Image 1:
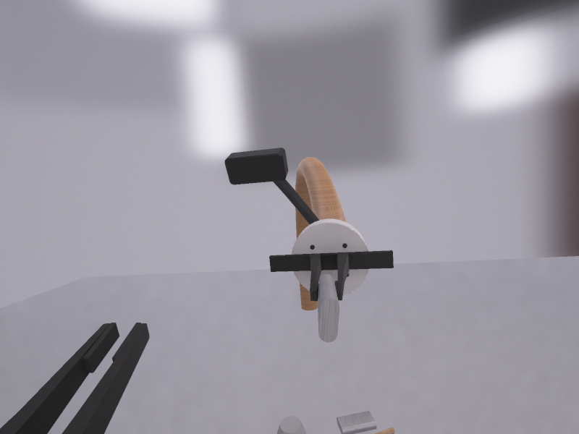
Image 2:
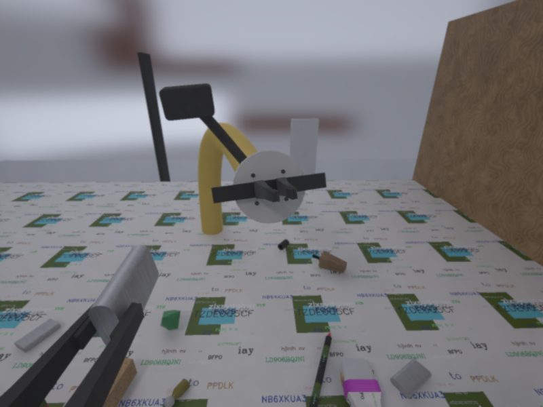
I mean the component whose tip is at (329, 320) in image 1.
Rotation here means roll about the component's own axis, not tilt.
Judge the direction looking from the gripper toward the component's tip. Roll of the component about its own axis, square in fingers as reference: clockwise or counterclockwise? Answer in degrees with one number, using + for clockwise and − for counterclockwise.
-8
